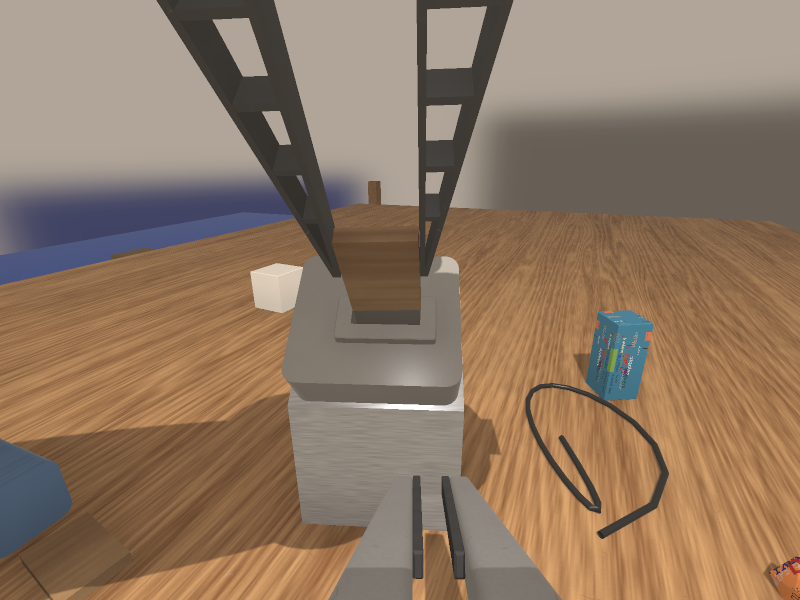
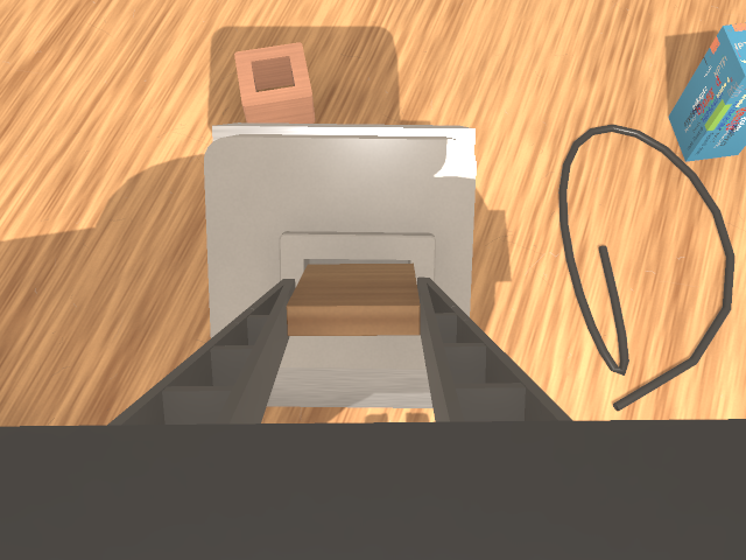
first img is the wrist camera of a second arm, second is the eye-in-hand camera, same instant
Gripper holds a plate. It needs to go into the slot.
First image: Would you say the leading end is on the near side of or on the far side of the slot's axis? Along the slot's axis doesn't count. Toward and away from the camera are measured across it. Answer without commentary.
far side
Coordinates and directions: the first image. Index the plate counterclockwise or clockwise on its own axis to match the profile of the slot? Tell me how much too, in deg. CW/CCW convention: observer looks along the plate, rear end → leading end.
clockwise, 1°
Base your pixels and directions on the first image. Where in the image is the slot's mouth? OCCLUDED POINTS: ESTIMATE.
[385, 316]
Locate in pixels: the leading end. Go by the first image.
[387, 303]
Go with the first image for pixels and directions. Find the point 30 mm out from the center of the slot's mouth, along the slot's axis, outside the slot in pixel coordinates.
[378, 270]
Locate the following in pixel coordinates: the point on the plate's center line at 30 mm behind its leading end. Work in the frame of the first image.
[378, 254]
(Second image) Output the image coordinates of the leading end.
[360, 275]
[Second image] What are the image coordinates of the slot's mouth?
[357, 273]
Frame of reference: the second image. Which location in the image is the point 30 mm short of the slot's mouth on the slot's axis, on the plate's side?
[353, 303]
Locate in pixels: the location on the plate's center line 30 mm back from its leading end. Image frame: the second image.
[355, 307]
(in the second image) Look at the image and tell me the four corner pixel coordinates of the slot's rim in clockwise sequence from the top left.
[303, 258], [411, 260], [410, 288], [304, 287]
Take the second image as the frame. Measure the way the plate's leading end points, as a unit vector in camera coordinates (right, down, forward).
[0.02, -0.23, 0.97]
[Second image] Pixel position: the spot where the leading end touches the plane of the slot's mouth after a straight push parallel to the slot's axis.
[361, 269]
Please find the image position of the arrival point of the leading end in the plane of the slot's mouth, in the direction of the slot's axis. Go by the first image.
[388, 313]
